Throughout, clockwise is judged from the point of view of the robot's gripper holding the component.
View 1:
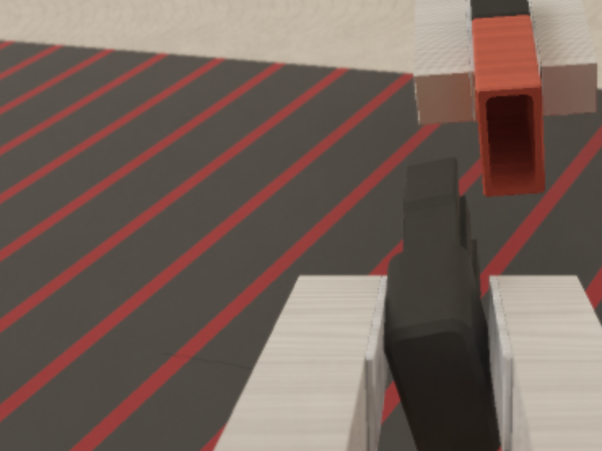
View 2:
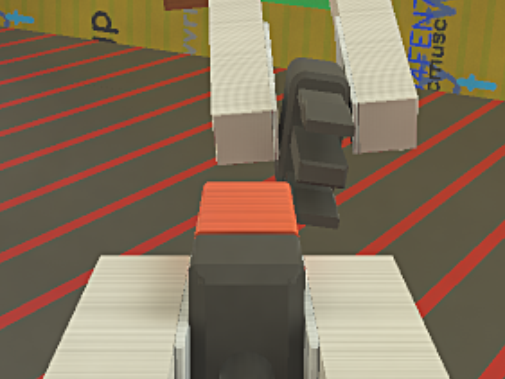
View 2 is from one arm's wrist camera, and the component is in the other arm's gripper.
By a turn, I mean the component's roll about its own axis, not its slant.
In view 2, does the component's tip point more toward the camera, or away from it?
toward

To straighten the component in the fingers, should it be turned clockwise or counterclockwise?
clockwise
